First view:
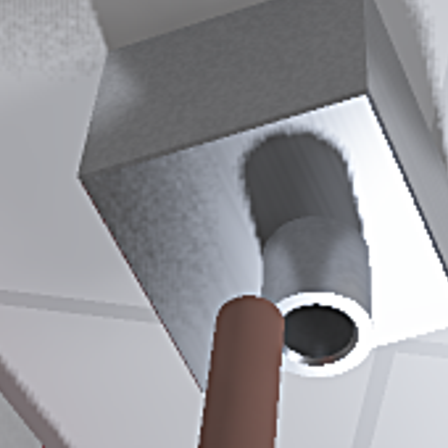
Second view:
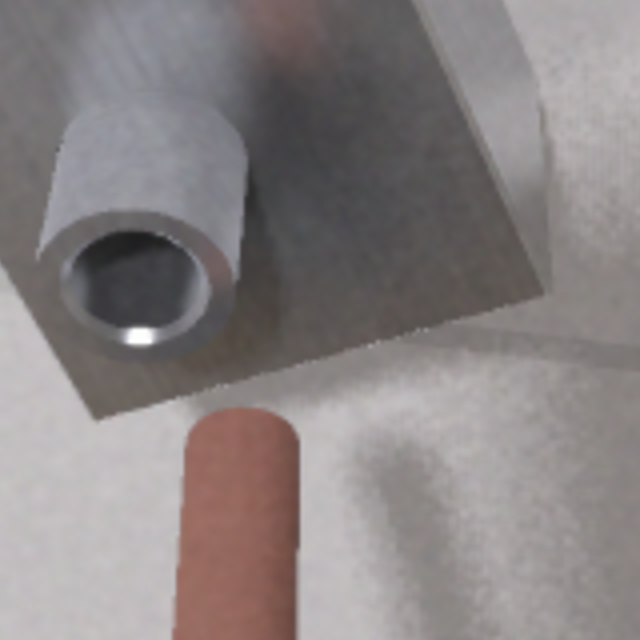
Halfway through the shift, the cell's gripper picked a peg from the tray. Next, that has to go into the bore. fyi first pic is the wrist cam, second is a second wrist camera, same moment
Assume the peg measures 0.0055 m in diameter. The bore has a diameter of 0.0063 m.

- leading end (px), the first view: (250, 322)
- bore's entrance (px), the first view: (316, 335)
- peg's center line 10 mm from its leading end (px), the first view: (239, 418)
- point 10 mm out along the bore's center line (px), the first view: (316, 433)
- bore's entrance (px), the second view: (134, 287)
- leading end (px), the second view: (242, 445)
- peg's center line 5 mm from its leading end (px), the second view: (239, 534)
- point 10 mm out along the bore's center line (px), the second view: (110, 445)
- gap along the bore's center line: 4 mm
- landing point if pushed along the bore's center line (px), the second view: (248, 378)
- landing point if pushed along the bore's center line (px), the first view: (252, 282)

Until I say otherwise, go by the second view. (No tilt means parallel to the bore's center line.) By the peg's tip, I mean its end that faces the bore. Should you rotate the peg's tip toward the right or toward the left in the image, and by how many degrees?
Toward the right, 2.1°

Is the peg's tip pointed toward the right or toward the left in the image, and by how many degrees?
Toward the left, 2.1°

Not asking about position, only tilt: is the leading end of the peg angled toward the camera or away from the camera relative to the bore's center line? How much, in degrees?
toward, 4.0 deg

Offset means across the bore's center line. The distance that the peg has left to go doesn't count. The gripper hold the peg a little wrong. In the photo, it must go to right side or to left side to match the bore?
Left side

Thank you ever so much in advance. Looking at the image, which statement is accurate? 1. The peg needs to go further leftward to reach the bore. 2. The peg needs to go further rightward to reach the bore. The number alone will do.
1

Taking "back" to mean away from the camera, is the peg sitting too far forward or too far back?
too far back

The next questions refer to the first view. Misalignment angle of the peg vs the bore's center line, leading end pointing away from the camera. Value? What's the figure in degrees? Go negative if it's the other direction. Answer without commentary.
4.2
